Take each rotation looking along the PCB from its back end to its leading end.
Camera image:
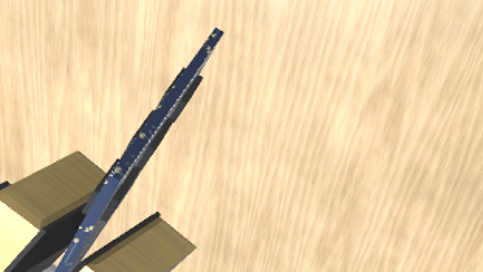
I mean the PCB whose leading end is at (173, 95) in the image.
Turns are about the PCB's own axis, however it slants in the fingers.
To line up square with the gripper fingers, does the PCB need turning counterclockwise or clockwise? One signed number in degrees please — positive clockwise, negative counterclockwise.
-18
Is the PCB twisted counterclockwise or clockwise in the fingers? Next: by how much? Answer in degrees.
clockwise, 18°
